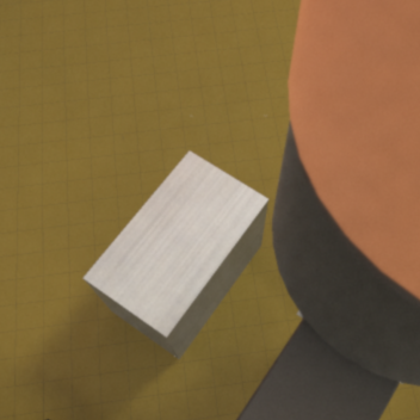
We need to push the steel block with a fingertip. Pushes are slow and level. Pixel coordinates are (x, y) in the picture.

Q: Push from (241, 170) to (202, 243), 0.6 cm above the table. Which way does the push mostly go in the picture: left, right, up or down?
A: down

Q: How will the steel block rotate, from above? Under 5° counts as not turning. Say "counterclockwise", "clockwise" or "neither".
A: neither
